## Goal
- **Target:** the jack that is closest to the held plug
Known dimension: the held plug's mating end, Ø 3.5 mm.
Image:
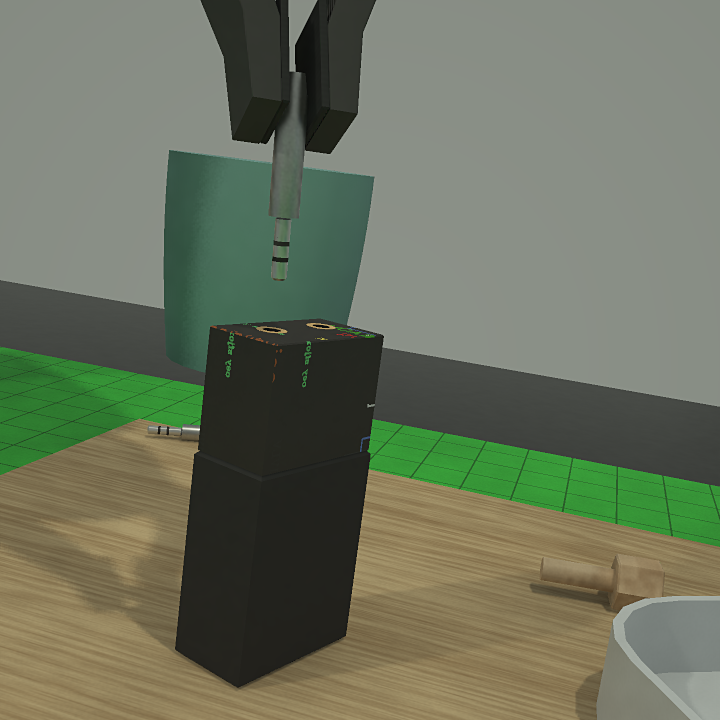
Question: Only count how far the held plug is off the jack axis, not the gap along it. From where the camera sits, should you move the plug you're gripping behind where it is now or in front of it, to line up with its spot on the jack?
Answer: Behind

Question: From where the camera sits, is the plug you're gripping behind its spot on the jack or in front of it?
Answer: In front

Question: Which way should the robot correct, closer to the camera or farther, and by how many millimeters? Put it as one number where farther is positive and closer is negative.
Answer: +3.4 mm

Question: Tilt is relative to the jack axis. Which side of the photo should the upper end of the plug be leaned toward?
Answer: The right.
